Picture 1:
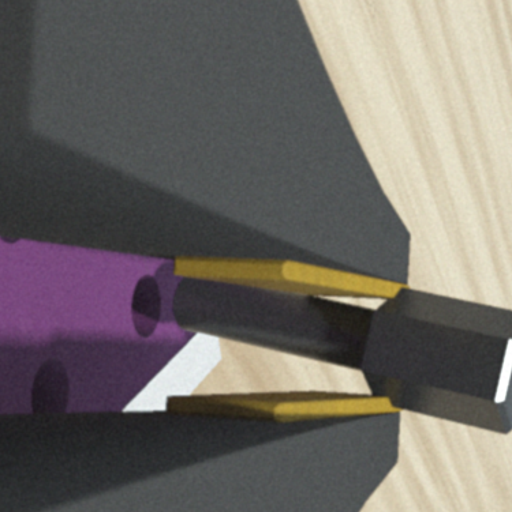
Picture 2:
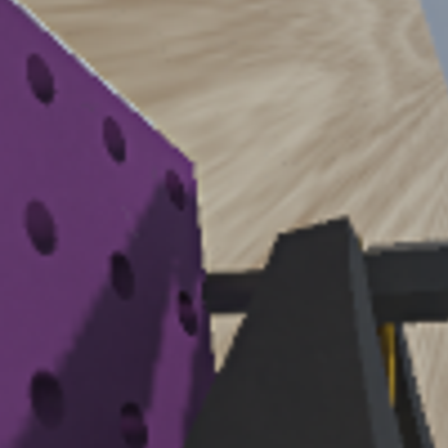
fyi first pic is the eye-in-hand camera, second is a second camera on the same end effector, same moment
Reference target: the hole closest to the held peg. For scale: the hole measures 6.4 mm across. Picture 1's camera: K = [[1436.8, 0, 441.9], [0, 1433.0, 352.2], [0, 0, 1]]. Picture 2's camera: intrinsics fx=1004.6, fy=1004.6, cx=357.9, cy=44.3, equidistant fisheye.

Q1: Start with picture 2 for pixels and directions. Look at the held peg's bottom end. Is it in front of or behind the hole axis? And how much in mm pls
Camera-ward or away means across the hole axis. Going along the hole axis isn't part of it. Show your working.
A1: Picture 2: tip at [209, 293], hole at [187, 313]
Picture 1: tip at [188, 299], hole at [146, 306]
Let g be the gap along the axis, d the offset away from picture 2's camera, and s the offset downward in picture 2
s ≈ -1.9 mm
In picture 2 it looks 3.6 mm out along the axis: 0.91 g + 0.4 d = 3.6
In picture 1 it looks -0.9 mm across the axis (down is positive): 0.69 d + 0.73 s = -0.9
Solving: g = 3.6 mm, d = 0.7 mm
Final answer: behind, 0.7 mm
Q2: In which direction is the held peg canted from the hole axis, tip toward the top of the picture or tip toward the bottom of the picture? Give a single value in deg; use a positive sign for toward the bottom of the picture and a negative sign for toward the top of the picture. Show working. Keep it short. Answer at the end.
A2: Tip at [209, 293]
30 mm back along its center line: [422, 281]
If it were straight, that would be at [414, 239]
The difference has a component of 42.9 px toward the bottom of the picture
At about 7.54 px/mm, that's 42.9 / 7.54 = 5.7 mm
Its back end leans asin(5.7 / 30) = 11° that way, so its tip points toward the top of the picture
Final answer: -11
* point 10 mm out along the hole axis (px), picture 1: [237, 310]
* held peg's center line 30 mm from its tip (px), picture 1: [456, 360]
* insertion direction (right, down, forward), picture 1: [-0.96, -0.05, 0.27]
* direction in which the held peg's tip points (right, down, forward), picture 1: [-0.91, -0.20, 0.37]
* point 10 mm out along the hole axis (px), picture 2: [252, 297]
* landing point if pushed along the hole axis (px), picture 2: [185, 299]
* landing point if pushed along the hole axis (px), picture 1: [155, 297]
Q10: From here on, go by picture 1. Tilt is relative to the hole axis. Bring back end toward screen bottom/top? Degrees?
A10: Toward screen top, 9°
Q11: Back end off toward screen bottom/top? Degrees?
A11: Toward screen bottom, 9°
